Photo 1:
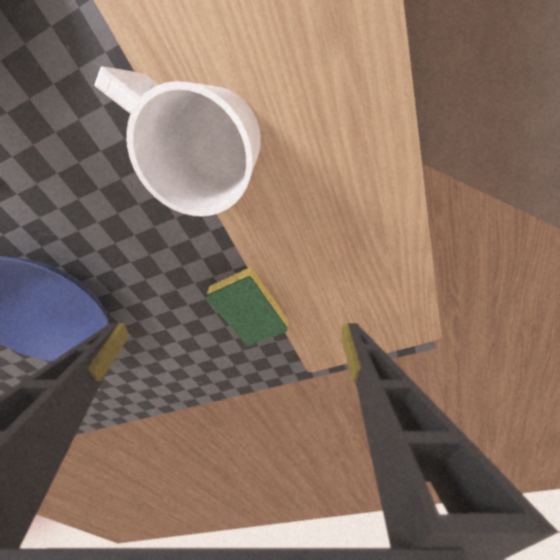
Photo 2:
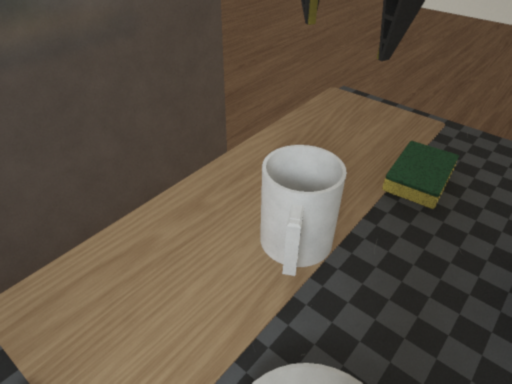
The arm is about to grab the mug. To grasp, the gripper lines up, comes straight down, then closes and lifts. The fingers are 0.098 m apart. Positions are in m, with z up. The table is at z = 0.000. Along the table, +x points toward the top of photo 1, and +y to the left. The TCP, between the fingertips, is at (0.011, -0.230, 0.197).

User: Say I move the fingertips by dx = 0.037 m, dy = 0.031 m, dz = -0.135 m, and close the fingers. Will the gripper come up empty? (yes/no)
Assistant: no

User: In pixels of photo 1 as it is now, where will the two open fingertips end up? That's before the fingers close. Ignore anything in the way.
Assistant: (152, 174) and (276, 174)

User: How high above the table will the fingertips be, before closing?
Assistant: 0.062 m

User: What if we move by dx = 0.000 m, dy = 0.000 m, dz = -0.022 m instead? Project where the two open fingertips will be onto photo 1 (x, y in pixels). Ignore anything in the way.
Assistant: (146, 299) and (333, 299)

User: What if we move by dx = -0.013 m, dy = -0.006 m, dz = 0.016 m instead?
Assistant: (133, 378) and (358, 378)
